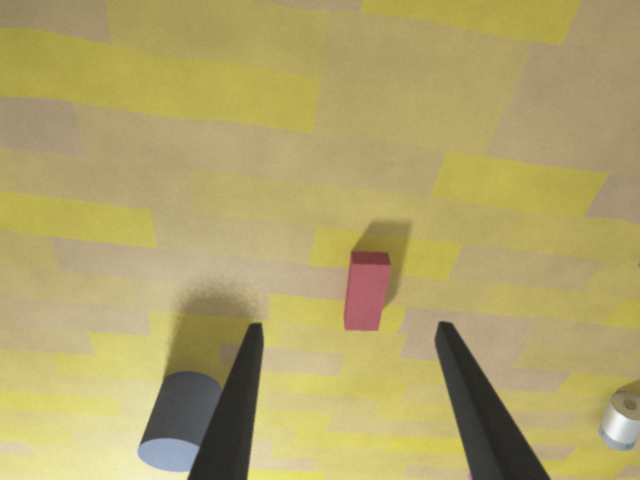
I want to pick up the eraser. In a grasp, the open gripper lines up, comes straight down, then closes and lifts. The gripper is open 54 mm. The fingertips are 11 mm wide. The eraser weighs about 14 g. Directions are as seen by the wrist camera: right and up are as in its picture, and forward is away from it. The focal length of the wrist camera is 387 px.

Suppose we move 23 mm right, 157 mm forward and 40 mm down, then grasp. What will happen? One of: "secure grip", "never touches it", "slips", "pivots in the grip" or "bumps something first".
never touches it

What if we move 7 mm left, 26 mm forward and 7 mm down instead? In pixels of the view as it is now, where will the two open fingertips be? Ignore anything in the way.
(254, 333) and (396, 332)

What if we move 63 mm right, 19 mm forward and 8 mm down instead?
(445, 340) and (594, 339)

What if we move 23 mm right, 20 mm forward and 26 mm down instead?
(334, 391) and (483, 390)

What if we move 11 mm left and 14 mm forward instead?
(237, 322) and (392, 321)

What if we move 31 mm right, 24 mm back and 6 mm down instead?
(375, 378) and (590, 377)

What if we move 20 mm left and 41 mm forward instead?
(230, 308) and (360, 308)

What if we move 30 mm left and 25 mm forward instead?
(194, 316) and (338, 315)

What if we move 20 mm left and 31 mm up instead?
(198, 231) and (371, 230)
